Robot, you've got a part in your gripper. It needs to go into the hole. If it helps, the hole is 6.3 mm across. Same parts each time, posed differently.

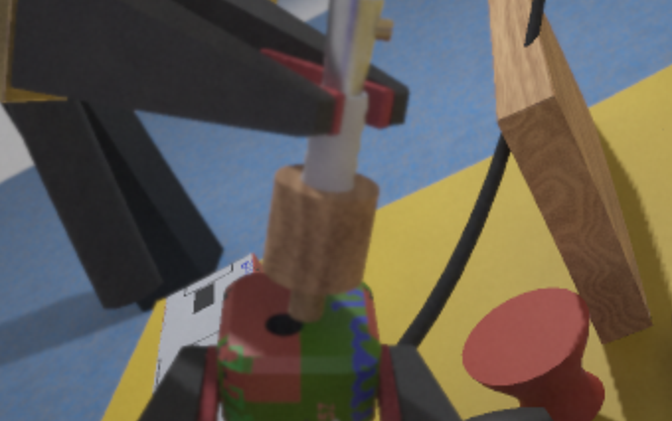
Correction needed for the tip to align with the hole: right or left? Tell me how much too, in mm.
3 mm left
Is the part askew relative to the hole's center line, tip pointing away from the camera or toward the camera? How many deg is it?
9° toward
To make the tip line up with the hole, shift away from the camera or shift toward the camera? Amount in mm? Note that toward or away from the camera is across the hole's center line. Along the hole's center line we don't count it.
2 mm toward
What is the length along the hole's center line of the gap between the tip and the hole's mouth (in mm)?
1

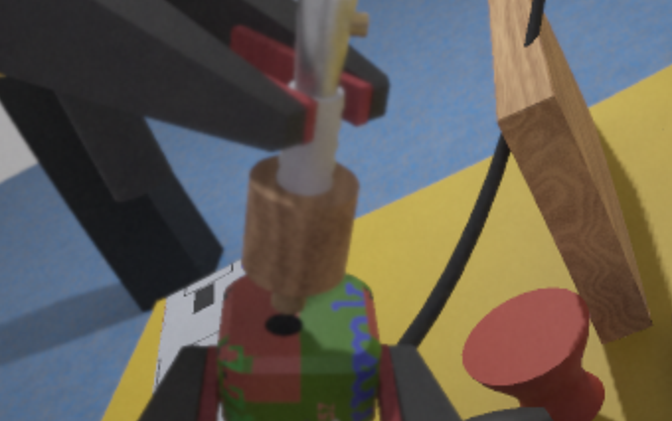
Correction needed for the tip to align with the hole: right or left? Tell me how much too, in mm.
1 mm left
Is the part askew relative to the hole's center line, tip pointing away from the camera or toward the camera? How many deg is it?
2° away
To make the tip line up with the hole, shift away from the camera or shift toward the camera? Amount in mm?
1 mm toward
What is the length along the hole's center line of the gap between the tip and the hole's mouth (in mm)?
3

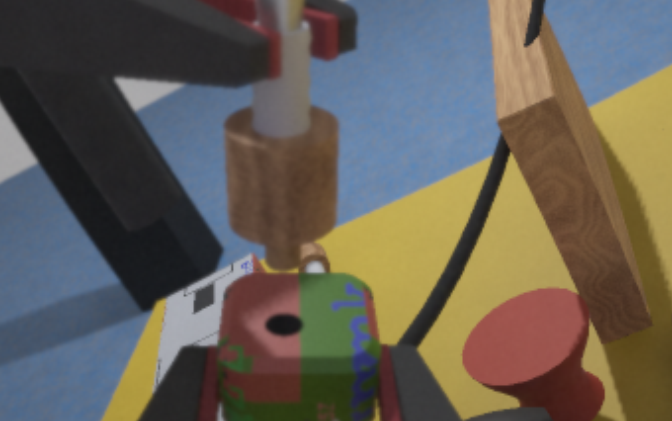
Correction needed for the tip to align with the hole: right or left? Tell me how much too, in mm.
0 mm
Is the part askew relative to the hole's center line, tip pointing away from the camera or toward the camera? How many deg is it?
0°
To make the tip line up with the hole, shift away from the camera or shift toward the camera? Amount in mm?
0 mm
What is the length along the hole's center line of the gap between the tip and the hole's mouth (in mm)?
12

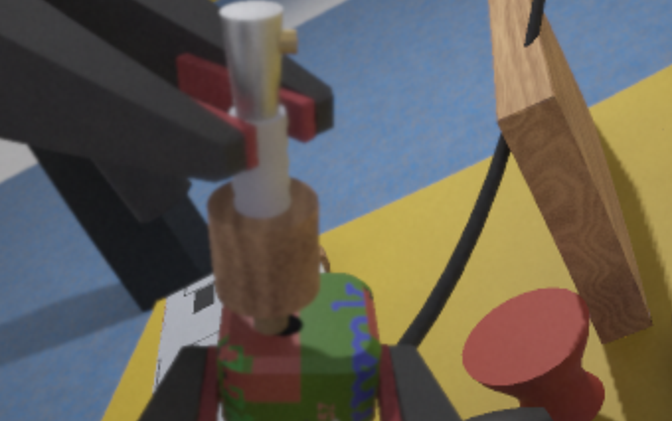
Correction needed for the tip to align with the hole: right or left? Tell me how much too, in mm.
2 mm right
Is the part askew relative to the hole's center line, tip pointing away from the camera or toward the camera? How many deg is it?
2° away
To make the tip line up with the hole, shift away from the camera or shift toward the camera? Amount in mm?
1 mm away
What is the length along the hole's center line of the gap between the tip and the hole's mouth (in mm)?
1

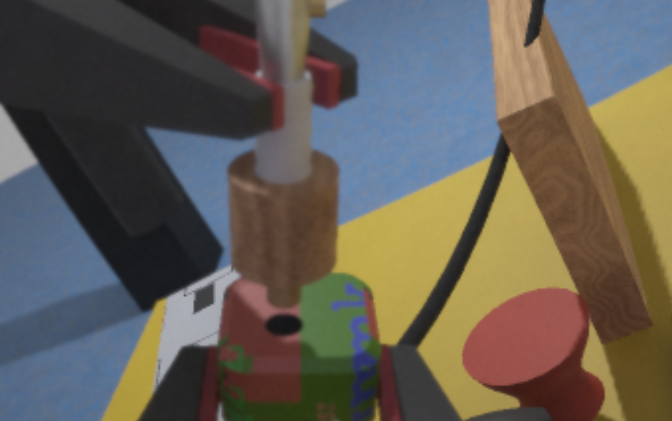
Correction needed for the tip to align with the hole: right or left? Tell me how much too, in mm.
0 mm
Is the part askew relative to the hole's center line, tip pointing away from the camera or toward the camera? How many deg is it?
0°
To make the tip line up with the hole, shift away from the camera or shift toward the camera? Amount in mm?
0 mm
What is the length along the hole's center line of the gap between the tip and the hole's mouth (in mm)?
5

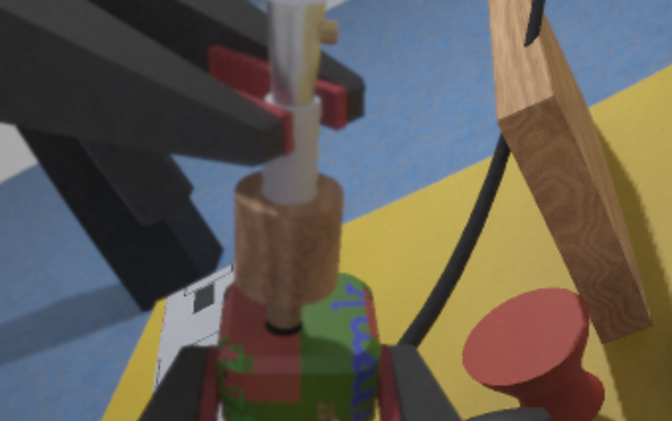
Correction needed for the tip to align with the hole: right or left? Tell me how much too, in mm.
0 mm
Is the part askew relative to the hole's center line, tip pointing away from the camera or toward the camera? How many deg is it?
2° toward
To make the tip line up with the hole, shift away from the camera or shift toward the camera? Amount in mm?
0 mm
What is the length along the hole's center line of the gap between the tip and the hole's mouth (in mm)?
1

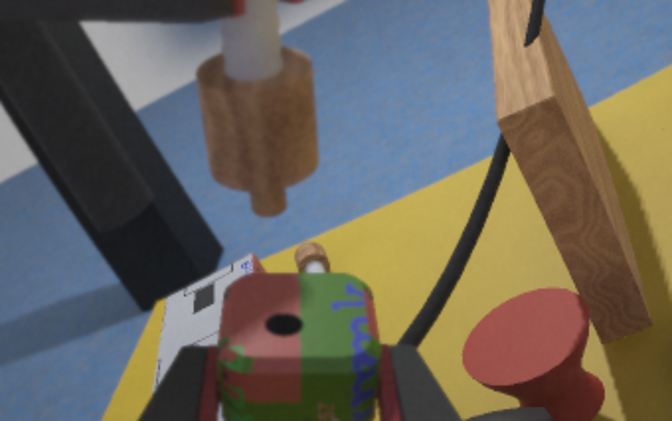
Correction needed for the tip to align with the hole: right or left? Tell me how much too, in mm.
2 mm right
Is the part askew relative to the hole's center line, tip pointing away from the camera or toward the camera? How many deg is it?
4° away
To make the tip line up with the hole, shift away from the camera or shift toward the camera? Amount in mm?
3 mm toward
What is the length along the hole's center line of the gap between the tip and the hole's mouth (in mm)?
20
